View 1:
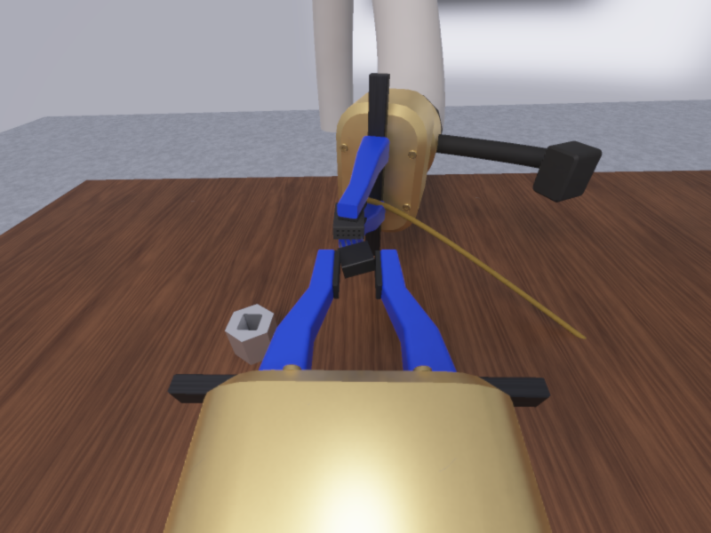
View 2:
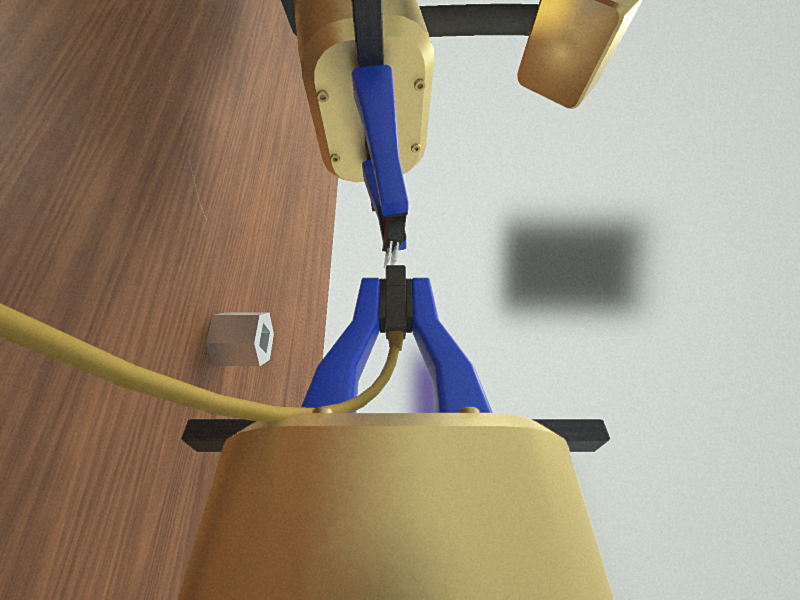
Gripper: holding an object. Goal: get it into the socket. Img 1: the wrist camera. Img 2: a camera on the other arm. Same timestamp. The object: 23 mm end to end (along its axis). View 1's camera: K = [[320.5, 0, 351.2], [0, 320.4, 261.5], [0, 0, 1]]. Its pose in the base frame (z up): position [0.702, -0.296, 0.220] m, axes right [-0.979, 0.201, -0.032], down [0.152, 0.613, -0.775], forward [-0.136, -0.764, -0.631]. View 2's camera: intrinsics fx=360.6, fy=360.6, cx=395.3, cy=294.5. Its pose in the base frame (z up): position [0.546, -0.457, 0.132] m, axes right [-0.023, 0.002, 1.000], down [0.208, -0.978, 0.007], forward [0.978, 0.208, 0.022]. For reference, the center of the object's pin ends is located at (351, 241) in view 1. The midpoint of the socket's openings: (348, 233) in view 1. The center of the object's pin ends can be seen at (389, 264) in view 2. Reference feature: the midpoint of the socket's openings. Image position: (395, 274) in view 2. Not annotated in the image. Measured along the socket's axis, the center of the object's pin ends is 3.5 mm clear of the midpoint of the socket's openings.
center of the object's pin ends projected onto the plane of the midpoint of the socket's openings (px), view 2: (389, 272)
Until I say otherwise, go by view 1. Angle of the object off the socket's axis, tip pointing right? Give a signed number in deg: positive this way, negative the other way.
-9
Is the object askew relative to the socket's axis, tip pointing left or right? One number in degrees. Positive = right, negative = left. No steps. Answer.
-9
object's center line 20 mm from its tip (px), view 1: (358, 264)
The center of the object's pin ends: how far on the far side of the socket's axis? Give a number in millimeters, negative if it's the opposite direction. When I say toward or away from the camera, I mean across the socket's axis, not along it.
2.2
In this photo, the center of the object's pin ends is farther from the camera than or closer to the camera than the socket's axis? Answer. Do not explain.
farther
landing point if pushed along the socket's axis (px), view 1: (351, 237)
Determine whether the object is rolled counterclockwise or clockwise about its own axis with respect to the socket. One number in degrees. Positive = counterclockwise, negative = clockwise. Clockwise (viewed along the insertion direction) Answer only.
12
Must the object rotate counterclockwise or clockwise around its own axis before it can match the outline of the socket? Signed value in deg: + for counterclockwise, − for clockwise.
-12
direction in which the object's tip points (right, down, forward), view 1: [-0.15, -0.53, 0.84]
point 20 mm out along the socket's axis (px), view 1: (347, 259)
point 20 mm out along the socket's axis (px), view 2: (395, 230)
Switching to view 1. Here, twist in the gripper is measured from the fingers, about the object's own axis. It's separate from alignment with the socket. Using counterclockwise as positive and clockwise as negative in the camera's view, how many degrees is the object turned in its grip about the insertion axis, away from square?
+12°
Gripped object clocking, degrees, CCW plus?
+12°
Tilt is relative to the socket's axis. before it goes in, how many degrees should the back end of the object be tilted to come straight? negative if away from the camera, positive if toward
-7°
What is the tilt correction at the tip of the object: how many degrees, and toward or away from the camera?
7° toward the camera
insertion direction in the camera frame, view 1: [0.02, -0.63, 0.78]
